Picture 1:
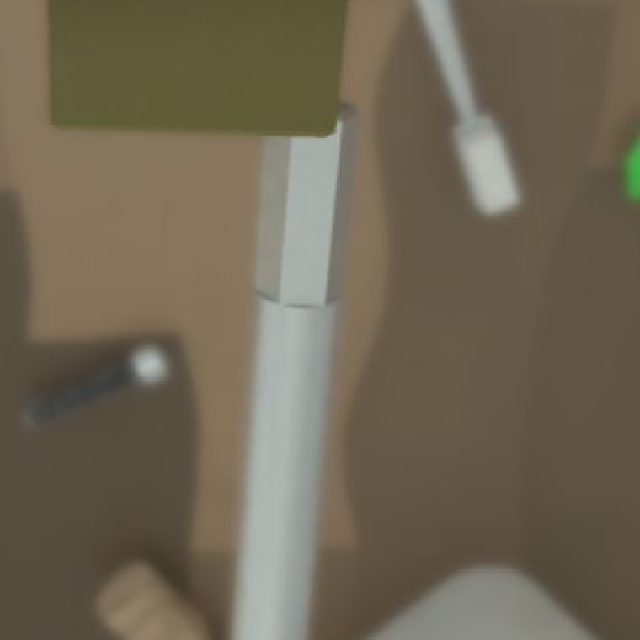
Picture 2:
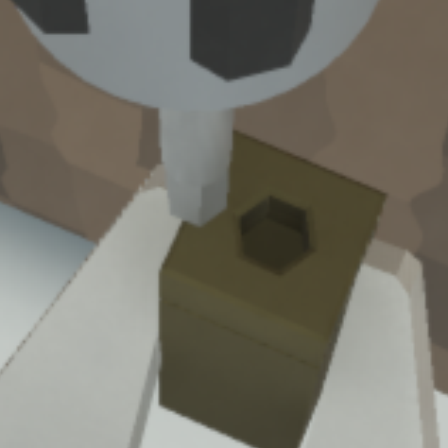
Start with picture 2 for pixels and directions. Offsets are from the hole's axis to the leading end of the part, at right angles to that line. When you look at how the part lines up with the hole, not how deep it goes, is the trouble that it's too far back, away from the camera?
Yes
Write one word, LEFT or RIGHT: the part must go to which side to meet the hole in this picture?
RIGHT
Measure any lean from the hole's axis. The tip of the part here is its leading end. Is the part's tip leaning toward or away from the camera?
It's leaning away from the camera.
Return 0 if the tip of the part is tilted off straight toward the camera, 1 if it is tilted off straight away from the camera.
1
